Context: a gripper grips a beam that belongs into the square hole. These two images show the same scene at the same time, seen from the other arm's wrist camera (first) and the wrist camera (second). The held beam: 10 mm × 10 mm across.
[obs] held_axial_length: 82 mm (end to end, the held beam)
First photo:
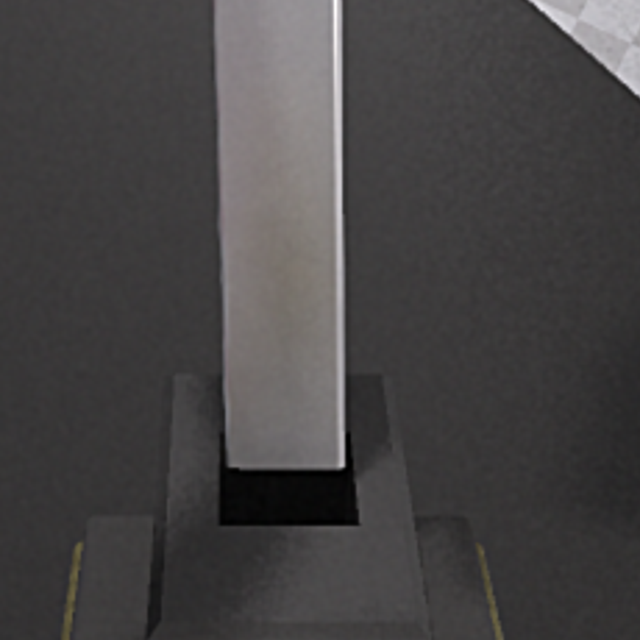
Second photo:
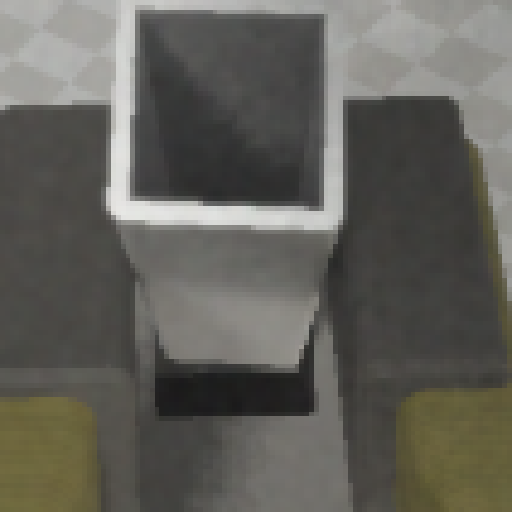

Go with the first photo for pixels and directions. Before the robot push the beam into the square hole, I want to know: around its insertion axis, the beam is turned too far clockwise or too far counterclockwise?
Too far clockwise
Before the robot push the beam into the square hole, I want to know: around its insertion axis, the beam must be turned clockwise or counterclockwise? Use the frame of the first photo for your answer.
Counterclockwise
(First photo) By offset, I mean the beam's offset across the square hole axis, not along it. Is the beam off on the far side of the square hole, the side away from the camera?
Yes
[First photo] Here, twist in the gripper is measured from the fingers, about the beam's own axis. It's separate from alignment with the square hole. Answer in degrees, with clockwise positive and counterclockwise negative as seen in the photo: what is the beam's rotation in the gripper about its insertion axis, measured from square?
+4°
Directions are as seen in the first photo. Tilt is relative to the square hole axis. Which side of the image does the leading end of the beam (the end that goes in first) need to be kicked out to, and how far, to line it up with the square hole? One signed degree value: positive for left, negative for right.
2°
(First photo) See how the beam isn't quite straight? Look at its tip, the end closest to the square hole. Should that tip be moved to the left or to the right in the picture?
Left
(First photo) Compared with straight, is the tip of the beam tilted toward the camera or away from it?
The tip is tilted 12° toward the camera.
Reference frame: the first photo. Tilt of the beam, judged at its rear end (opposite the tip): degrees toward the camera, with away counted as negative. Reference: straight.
-12°
